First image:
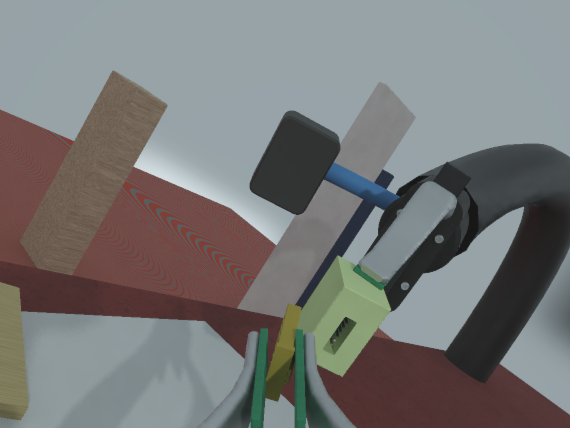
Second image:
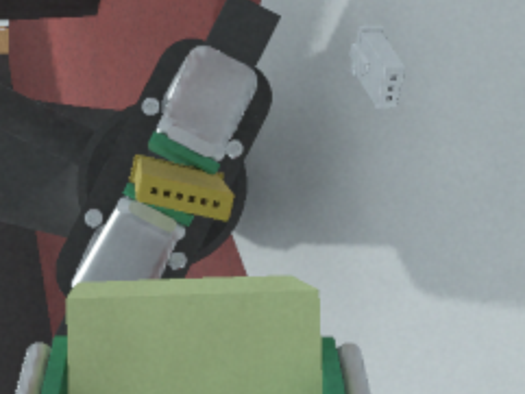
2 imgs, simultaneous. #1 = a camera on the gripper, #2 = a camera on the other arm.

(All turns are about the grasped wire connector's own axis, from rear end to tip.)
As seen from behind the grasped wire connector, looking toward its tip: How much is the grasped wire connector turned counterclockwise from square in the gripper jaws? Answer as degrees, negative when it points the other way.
-15
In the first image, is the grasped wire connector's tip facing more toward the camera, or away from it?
away
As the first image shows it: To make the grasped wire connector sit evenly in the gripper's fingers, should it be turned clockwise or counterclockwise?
counterclockwise
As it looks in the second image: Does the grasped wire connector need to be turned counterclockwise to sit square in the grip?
no
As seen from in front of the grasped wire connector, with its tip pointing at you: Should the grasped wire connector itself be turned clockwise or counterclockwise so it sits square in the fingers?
clockwise
